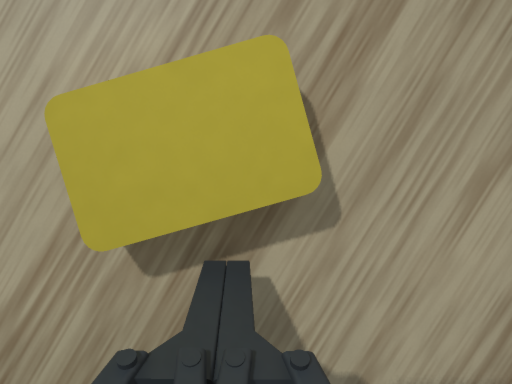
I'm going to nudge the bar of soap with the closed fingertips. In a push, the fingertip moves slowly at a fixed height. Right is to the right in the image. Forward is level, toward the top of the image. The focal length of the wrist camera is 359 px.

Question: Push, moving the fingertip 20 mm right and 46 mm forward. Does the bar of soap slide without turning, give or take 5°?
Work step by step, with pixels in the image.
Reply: The push goes from (227, 278) to (286, 143).
In the image, it goes mostly up.
The center of mass is at (190, 147).
The push's line passes right of the center of mass.
Pushing up, right of the center of mass, turns it counterclockwise.
Answer: No
